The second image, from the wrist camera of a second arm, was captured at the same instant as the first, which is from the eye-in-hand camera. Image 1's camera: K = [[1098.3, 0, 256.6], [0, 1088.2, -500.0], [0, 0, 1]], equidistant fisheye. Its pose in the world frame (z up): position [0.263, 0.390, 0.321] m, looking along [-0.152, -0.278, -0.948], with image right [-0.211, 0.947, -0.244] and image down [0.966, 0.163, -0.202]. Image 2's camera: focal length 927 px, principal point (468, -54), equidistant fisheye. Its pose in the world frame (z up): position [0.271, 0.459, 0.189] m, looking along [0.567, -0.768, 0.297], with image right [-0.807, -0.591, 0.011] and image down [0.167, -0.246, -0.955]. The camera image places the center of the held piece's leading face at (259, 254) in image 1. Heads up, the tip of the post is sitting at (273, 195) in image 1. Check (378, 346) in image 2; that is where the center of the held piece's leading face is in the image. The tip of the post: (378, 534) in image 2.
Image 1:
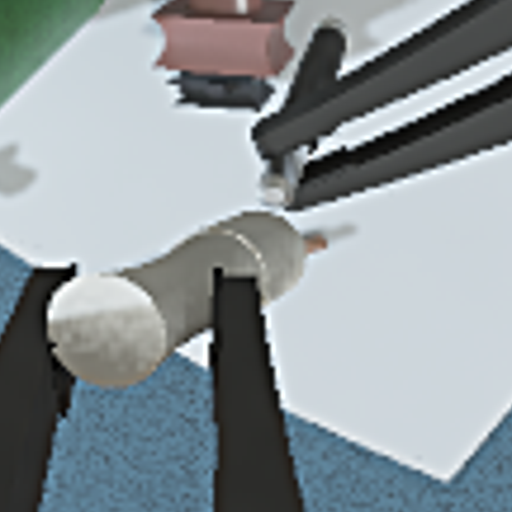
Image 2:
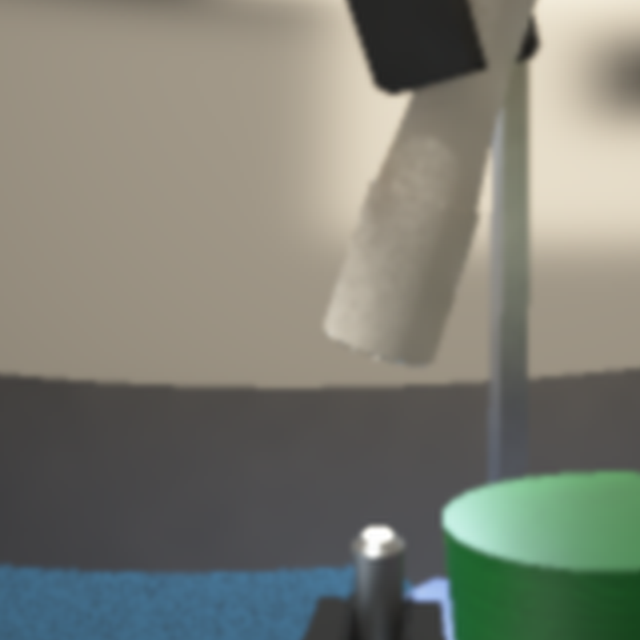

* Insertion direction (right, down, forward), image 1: [0.14, 0.24, 0.96]
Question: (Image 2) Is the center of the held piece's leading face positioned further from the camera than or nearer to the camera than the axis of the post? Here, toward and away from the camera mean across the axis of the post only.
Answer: Nearer
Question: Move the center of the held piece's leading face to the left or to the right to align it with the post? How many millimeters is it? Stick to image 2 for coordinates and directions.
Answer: Left, 0.4 mm
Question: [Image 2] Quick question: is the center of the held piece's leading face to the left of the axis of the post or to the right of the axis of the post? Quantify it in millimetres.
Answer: Right, 0.4 mm
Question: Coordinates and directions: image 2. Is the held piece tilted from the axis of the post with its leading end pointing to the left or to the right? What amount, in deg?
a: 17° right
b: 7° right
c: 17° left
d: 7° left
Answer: c
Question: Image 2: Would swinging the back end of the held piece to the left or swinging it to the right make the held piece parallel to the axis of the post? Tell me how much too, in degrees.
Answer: Left, 17°
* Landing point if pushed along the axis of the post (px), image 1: (282, 189)
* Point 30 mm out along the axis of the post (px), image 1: (246, 269)
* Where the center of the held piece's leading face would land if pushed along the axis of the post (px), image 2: (381, 540)
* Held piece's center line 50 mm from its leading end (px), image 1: (119, 324)
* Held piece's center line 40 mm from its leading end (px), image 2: (474, 42)
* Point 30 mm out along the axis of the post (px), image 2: (374, 320)
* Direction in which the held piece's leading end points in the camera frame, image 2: [-0.30, 0.93, -0.23]
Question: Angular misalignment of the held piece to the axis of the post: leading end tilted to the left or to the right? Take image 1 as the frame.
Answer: Right
